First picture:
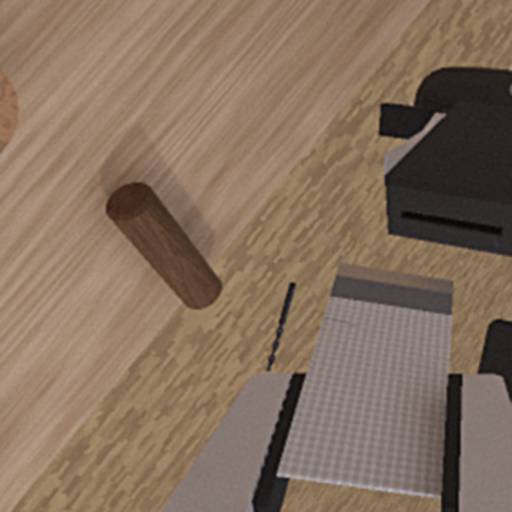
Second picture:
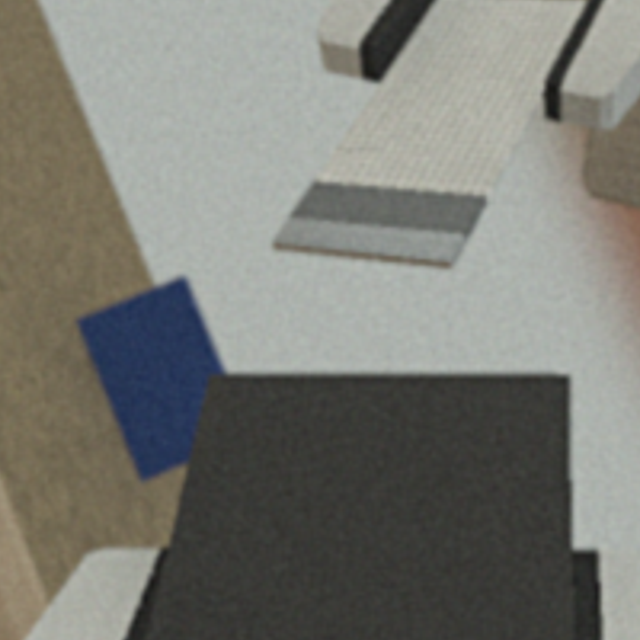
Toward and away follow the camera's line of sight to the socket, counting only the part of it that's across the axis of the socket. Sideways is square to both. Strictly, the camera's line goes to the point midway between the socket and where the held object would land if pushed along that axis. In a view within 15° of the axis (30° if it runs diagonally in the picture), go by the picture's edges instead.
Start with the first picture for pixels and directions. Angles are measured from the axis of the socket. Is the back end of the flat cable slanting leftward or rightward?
It slants rightward.
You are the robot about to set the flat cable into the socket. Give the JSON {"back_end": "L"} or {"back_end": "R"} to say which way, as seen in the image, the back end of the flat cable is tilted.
{"back_end": "R"}
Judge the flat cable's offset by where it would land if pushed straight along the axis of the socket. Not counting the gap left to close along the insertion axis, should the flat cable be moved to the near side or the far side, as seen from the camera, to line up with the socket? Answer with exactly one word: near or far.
near
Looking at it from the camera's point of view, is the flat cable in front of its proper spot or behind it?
behind
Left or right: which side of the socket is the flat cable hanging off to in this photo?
left
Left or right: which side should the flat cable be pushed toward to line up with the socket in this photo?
right
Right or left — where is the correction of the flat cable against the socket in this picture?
Right
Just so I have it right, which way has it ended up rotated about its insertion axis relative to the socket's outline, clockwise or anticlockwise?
Clockwise
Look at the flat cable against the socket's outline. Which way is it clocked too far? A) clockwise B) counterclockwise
A
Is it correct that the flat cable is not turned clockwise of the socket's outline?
No
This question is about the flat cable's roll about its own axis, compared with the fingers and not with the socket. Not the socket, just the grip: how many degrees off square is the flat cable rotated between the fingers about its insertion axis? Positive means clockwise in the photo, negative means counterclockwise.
11°
